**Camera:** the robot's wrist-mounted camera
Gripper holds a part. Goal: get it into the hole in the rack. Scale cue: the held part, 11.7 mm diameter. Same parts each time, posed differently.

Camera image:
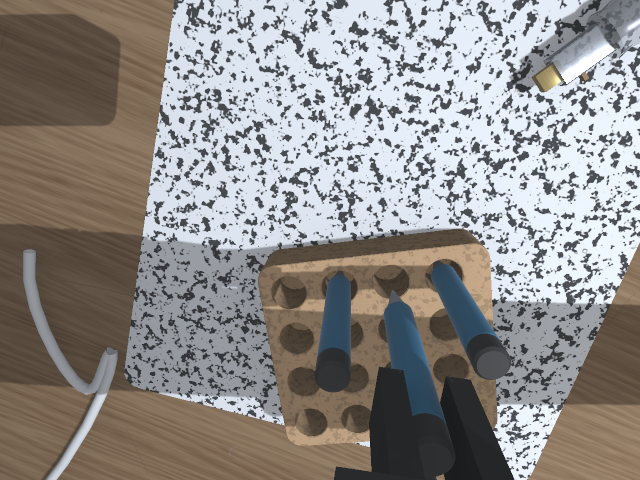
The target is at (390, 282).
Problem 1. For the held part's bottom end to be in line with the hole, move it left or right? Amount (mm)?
0 mm
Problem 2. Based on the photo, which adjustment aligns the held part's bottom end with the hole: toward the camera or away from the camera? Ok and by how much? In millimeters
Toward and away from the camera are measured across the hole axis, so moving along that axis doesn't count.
0 mm
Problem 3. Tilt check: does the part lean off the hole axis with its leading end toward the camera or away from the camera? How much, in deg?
0°
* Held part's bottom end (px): (392, 291)
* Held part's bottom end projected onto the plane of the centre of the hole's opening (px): (390, 282)
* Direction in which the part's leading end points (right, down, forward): [0.07, -0.27, 0.96]

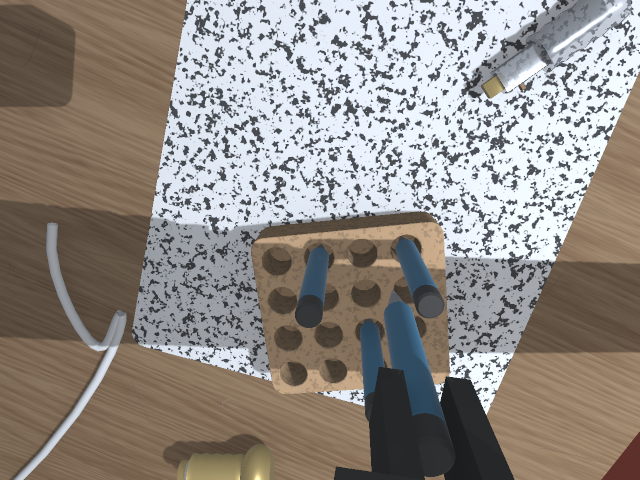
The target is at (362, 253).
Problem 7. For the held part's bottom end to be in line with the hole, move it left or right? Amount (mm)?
Left, 12 mm
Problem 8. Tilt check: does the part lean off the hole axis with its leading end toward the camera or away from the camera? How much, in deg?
0°
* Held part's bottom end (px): (392, 291)
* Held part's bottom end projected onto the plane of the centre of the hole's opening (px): (383, 253)
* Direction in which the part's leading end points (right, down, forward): [0.07, -0.27, 0.96]
